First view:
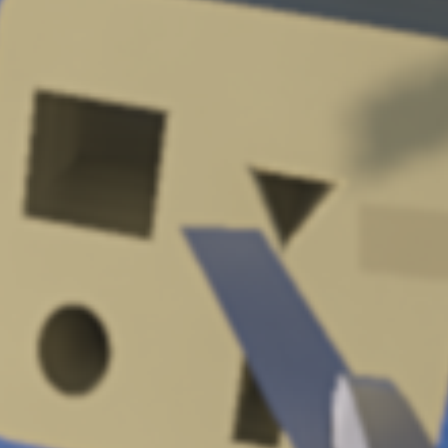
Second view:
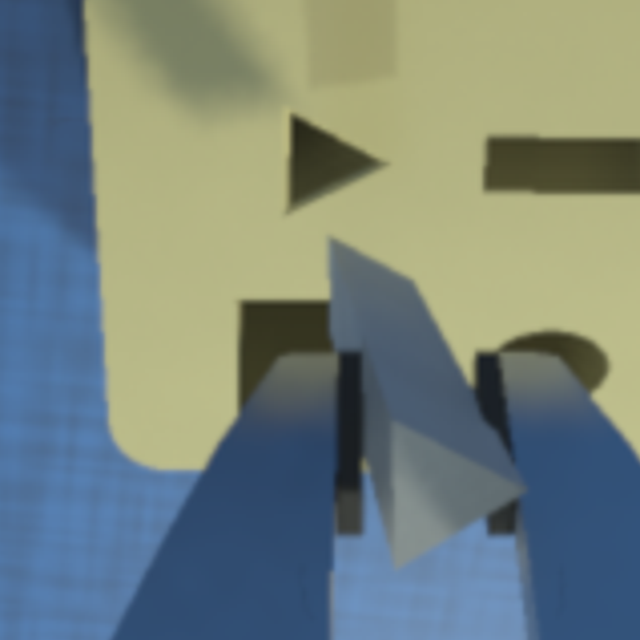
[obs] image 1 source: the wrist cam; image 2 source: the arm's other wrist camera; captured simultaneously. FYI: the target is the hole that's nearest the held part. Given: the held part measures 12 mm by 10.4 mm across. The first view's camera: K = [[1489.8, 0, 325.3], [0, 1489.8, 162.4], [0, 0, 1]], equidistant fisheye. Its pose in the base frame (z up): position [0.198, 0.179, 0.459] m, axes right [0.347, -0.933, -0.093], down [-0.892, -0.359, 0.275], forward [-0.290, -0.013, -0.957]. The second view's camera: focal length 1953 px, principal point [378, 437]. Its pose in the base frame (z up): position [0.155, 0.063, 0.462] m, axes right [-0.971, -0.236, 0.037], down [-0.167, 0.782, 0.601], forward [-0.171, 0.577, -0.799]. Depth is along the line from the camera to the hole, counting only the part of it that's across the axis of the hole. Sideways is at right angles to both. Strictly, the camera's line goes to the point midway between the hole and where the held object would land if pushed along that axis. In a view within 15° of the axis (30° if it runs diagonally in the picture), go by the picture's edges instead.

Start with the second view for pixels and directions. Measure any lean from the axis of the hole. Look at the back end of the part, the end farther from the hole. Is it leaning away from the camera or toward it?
Toward it

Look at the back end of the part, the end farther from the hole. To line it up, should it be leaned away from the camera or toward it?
Away

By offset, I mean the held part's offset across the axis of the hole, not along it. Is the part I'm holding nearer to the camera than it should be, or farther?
It's farther than it should be.

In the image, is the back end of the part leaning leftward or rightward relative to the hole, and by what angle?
Rightward, 3.0°

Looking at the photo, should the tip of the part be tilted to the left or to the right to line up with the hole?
To the right.
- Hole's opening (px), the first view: [292, 200]
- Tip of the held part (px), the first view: [217, 249]
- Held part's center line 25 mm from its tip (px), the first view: [260, 326]
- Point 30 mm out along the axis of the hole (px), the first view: [266, 268]
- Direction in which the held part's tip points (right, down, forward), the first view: [-0.28, -0.35, 0.89]
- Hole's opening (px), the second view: [319, 162]
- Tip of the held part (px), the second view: [357, 282]
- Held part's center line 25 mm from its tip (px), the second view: [372, 322]
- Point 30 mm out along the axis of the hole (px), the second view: [323, 292]
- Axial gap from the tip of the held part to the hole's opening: 14.1 mm
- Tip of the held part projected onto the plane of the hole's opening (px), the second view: [354, 222]
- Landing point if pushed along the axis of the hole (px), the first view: [232, 218]

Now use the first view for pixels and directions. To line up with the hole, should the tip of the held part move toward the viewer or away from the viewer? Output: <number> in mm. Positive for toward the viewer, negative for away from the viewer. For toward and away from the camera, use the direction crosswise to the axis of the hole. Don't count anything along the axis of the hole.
6.6

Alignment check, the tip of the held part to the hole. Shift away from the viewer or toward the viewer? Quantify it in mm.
6.6 mm toward
